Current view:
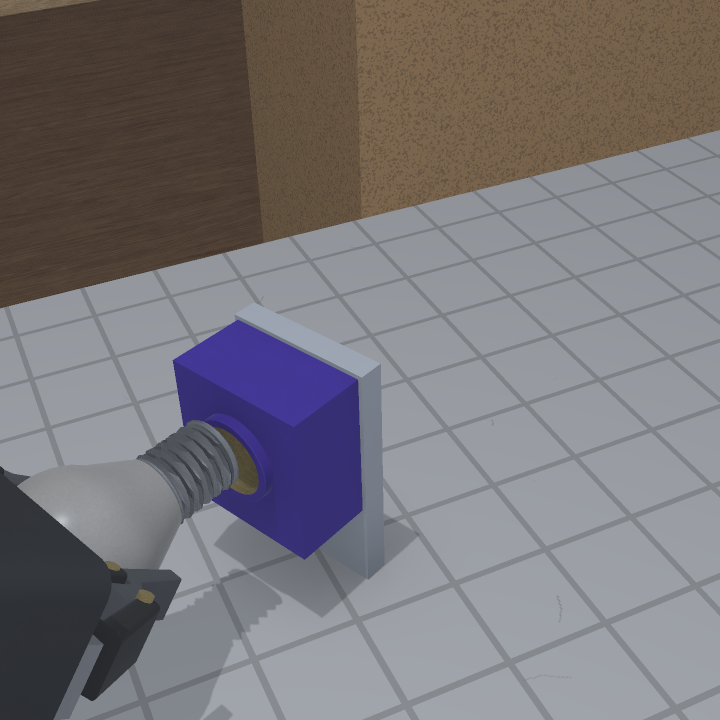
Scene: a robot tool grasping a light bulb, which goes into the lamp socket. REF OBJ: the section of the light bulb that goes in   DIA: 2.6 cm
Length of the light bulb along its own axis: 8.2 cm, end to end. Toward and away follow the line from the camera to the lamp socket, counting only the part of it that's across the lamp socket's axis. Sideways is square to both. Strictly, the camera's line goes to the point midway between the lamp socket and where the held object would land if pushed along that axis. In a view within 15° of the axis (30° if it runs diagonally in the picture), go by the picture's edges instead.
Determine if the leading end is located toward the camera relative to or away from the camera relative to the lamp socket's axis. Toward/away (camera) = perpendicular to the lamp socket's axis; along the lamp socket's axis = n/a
Toward
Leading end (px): (213, 451)
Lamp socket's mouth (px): (230, 461)
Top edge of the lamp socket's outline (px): (207, 429)
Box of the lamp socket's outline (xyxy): [203, 427, 258, 494]
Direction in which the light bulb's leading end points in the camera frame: [0.65, -0.47, 0.60]
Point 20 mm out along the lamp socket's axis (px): (186, 493)
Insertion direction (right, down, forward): [0.65, -0.47, 0.60]
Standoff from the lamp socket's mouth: 6.7 mm
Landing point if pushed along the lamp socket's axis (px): (228, 441)
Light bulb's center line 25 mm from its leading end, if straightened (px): (155, 492)
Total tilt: 0 degrees
